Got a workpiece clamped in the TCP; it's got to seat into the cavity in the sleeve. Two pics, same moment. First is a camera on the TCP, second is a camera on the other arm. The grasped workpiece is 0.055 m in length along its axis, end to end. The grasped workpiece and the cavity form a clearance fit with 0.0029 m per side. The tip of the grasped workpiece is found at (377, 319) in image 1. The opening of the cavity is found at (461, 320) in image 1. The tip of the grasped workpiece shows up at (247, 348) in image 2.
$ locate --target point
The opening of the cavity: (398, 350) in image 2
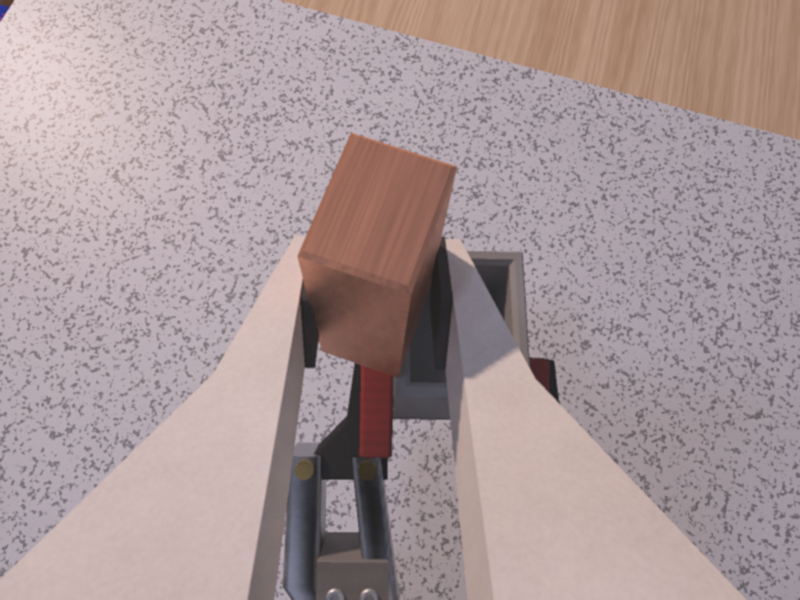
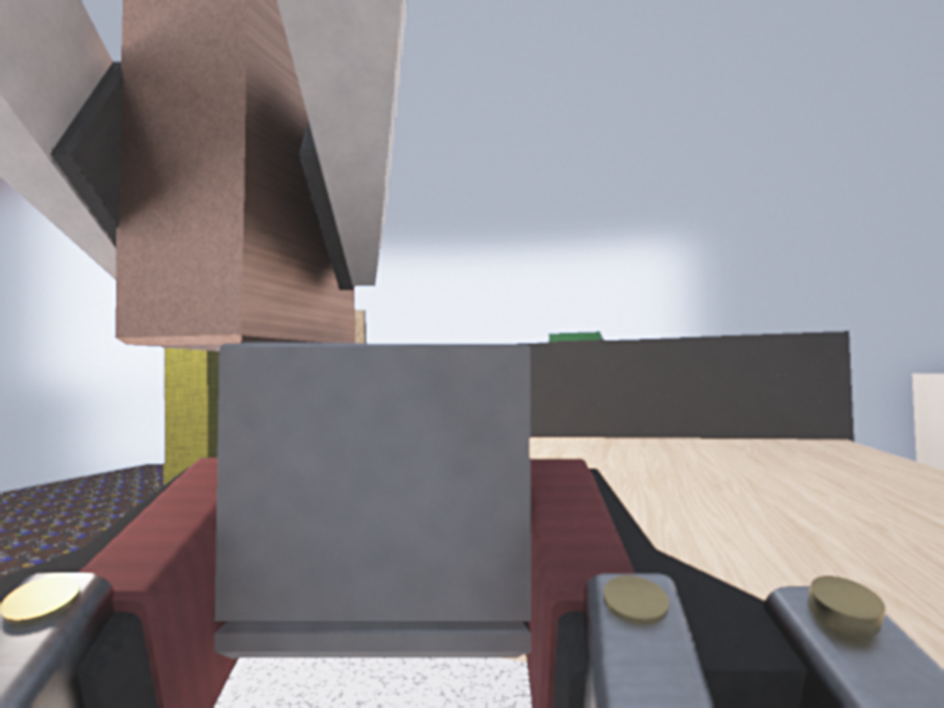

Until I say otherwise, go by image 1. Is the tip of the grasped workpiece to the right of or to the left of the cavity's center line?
left
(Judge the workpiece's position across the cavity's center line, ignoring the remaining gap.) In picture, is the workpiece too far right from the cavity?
No
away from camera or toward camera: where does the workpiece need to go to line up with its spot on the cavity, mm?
away from camera, 3.9 mm
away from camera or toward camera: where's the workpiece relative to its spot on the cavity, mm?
toward camera, 3.9 mm
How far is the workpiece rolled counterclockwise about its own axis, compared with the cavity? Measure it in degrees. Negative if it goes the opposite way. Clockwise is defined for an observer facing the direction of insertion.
-19
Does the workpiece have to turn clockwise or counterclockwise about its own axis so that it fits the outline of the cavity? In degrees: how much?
counterclockwise, 19 deg
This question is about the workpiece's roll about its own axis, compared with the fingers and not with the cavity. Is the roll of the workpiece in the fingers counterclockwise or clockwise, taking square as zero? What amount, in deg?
clockwise, 19 deg
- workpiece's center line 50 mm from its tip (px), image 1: (379, 221)
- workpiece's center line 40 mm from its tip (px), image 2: (252, 44)
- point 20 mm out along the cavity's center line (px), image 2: (399, 196)
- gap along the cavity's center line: 0.2 mm
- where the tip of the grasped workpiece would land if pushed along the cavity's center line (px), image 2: (247, 350)
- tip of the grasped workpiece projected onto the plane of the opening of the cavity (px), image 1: (377, 319)
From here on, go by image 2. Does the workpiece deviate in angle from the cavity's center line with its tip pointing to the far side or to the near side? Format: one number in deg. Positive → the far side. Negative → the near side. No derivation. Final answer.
0
